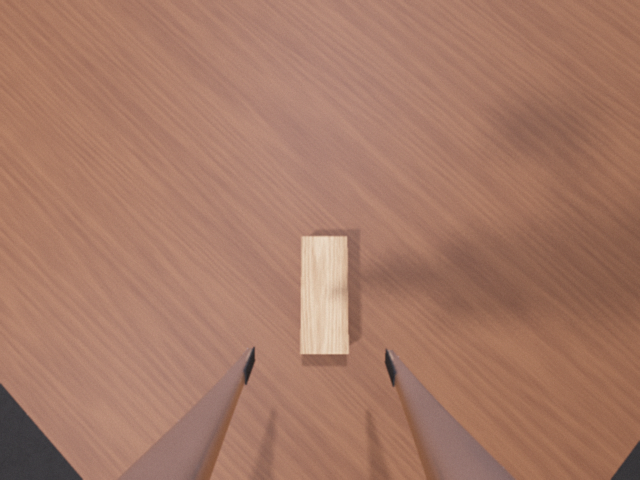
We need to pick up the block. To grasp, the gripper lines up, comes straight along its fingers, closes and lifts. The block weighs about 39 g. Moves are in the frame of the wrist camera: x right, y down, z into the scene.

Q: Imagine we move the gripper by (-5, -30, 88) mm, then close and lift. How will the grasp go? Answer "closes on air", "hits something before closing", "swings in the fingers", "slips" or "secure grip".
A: secure grip

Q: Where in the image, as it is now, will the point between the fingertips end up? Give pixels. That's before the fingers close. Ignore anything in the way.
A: (314, 274)

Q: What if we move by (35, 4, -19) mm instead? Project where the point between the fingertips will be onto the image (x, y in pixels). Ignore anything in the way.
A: (400, 380)

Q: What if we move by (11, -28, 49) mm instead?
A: (335, 284)

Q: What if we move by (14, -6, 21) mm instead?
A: (343, 330)

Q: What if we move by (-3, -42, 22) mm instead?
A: (314, 267)
